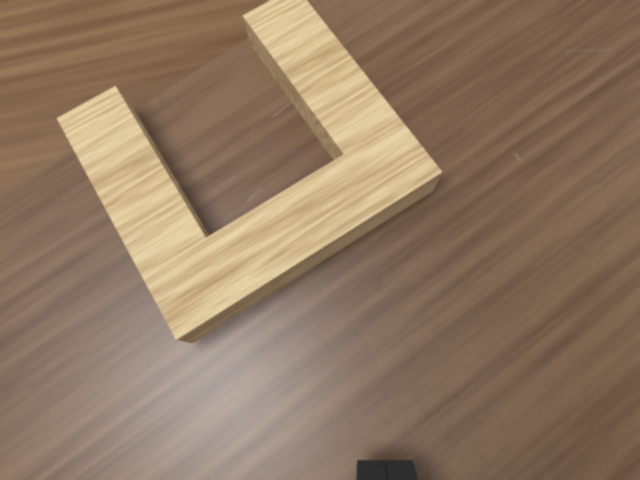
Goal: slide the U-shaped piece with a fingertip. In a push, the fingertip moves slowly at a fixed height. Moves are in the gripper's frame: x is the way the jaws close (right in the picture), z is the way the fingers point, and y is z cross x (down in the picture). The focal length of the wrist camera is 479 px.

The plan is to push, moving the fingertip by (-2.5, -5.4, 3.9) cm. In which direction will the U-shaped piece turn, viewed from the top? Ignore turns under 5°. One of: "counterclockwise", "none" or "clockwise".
none

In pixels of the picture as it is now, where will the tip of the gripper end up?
(286, 219)

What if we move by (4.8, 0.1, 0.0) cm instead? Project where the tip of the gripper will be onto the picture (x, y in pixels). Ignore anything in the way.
(585, 477)

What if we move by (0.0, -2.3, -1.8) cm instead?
(395, 454)
